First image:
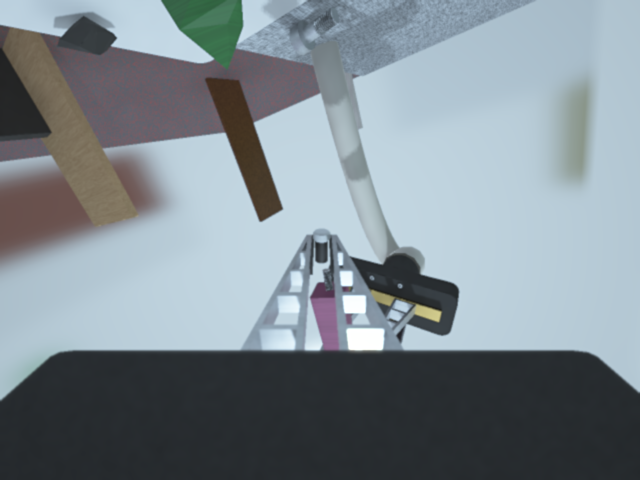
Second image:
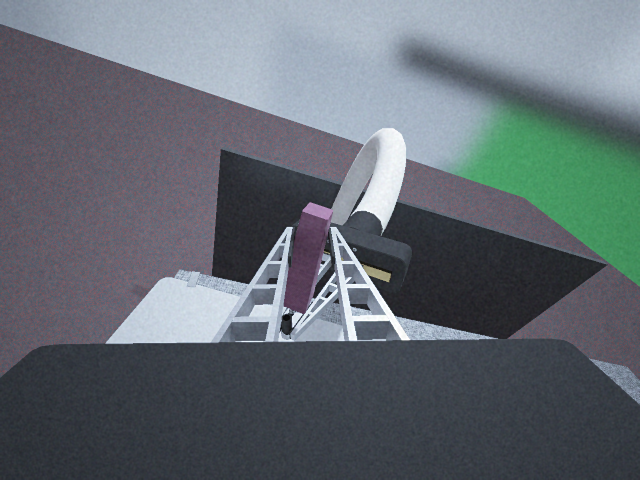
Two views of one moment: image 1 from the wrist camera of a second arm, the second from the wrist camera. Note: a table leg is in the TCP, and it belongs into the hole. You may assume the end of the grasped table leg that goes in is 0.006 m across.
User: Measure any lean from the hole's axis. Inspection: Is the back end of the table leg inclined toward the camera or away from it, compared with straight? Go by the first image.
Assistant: The back end is inclined 7° toward the camera.
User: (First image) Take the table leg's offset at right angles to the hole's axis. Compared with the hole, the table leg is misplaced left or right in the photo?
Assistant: Right
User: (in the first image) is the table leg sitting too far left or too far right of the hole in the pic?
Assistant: too far right
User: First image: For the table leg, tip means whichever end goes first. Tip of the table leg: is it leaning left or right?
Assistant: Left.
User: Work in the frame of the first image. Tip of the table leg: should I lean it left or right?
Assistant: Right.
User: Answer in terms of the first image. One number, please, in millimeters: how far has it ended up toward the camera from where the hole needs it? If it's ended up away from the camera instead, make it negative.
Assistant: +4 mm
